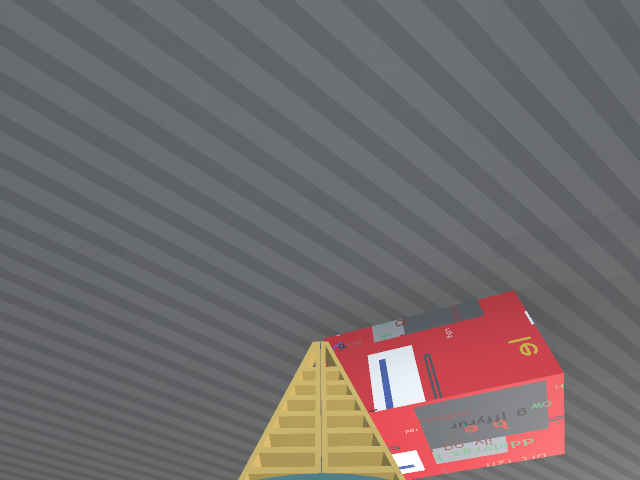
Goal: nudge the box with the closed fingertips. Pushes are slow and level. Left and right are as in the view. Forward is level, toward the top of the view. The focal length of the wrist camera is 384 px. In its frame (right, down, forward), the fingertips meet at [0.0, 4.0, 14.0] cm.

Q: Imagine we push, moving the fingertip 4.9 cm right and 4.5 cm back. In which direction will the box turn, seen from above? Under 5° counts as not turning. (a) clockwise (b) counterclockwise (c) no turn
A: c

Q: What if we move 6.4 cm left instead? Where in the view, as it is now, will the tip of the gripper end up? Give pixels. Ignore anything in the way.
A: [145, 350]

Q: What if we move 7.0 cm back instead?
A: [320, 446]

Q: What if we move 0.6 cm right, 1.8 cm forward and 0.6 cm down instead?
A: [336, 302]

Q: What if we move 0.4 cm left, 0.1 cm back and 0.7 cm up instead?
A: [310, 367]

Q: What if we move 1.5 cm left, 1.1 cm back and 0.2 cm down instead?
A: [281, 364]

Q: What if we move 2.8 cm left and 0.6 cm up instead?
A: [240, 364]

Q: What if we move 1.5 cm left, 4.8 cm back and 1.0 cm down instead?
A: [287, 398]
